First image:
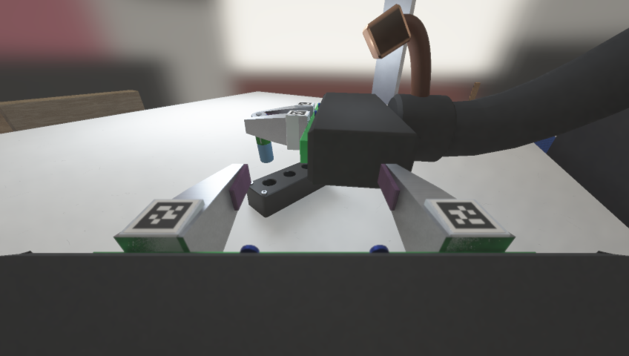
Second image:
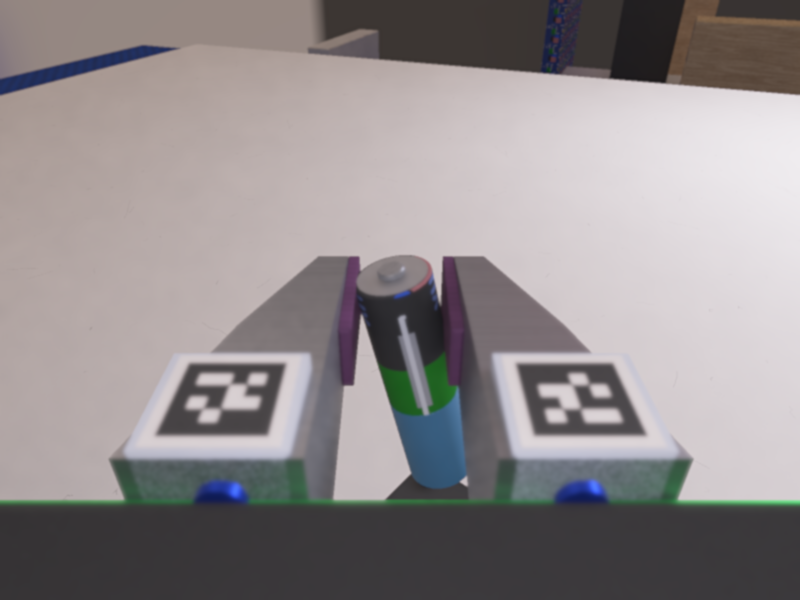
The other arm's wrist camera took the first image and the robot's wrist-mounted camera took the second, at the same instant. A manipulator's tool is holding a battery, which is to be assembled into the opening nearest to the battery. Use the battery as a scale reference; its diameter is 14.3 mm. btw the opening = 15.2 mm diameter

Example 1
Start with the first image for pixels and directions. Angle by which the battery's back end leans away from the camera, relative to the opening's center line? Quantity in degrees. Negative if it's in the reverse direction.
-12

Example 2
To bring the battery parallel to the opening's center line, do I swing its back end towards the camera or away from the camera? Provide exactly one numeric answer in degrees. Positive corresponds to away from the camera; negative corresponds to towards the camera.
12

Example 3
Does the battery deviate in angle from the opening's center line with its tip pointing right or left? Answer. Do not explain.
Right

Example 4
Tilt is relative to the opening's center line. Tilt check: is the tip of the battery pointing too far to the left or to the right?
right

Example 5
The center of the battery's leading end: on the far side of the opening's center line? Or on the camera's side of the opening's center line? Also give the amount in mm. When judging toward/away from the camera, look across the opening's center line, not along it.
Camera's side, 5 mm

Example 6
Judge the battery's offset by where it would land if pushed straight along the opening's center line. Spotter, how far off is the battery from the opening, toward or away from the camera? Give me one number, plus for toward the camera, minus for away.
+5 mm
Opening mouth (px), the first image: (269, 182)
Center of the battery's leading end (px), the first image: (267, 159)
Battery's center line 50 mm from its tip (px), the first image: (258, 114)
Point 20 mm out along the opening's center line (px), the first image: (267, 166)
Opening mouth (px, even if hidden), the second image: (456, 541)
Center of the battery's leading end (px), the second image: (441, 462)
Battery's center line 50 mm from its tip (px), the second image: (392, 274)
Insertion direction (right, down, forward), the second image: [0.00, 0.84, 0.54]
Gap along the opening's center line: 31 mm
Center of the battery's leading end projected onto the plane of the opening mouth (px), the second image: (436, 548)
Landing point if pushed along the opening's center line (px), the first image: (269, 184)
